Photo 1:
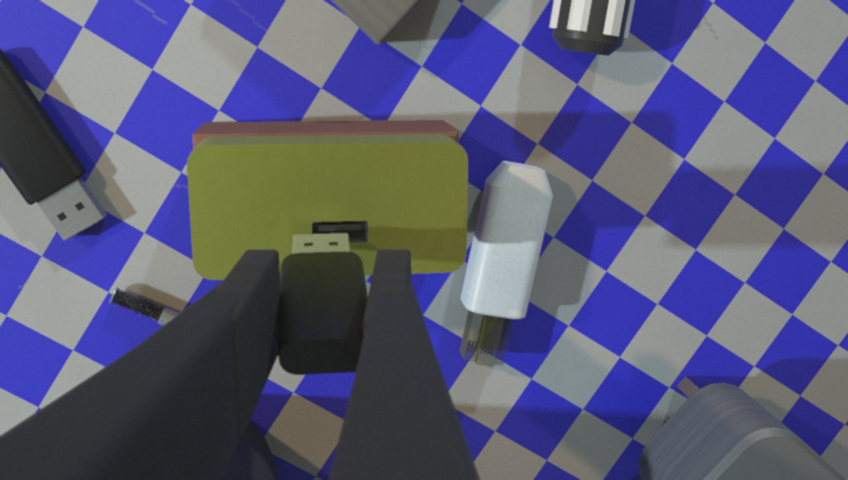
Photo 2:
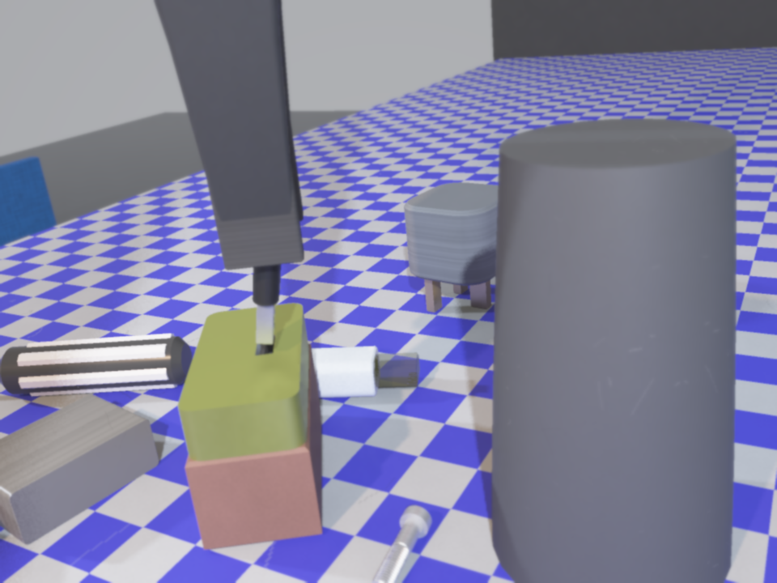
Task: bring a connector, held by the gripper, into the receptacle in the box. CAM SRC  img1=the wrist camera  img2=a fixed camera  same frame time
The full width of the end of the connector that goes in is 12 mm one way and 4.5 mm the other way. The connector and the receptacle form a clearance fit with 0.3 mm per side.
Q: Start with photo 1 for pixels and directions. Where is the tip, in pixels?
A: (320, 242)
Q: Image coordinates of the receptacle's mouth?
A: (340, 232)
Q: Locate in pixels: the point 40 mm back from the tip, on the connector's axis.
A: (325, 333)
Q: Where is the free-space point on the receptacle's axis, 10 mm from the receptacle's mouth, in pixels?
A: (341, 242)
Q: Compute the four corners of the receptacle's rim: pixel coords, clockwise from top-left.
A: (311, 221), (367, 220), (368, 242), (312, 244)
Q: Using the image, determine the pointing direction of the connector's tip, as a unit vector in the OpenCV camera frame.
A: [-0.13, -0.40, 0.91]
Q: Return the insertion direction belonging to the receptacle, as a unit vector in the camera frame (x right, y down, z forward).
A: [-0.13, -0.24, 0.96]
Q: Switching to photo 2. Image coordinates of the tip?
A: (265, 335)
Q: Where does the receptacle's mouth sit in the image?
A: (265, 344)
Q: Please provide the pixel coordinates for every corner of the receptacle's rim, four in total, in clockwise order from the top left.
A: (258, 336), (275, 334), (273, 353), (254, 355)
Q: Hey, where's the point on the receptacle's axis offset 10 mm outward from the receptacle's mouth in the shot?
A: (260, 312)
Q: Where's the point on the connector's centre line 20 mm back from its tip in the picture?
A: (267, 267)
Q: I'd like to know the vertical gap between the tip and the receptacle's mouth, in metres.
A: 0.0050 m
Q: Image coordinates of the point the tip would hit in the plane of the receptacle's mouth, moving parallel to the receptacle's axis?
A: (268, 351)
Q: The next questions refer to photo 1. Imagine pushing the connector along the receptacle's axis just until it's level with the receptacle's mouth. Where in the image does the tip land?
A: (320, 237)
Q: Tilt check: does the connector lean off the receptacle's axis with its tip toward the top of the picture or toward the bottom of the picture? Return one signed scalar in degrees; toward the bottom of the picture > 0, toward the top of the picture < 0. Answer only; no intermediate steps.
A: -10
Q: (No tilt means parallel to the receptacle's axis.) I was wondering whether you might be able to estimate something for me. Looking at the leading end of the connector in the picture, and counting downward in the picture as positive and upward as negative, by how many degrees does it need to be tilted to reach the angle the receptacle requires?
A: +10°
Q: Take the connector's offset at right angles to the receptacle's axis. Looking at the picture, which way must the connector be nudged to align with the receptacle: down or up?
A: Up
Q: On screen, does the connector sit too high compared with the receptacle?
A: No
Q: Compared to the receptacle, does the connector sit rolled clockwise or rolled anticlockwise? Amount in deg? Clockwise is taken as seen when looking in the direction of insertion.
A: 0 degrees
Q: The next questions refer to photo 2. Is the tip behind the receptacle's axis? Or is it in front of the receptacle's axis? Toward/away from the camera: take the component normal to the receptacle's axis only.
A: In front
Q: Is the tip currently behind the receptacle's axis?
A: No
